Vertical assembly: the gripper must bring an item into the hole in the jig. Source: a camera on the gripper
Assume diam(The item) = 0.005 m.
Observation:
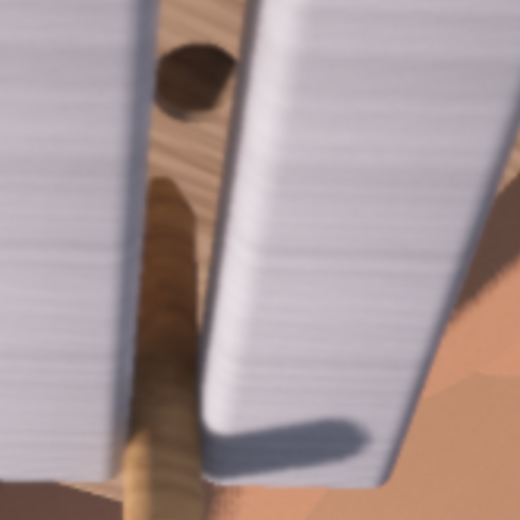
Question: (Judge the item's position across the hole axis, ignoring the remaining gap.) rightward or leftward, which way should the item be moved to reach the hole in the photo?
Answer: rightward

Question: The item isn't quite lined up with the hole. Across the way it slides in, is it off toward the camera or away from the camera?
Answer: away

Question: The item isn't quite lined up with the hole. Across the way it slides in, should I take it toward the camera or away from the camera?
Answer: toward

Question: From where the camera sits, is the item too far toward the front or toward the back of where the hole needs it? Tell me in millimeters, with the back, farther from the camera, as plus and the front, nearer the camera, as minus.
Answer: +2.0 mm
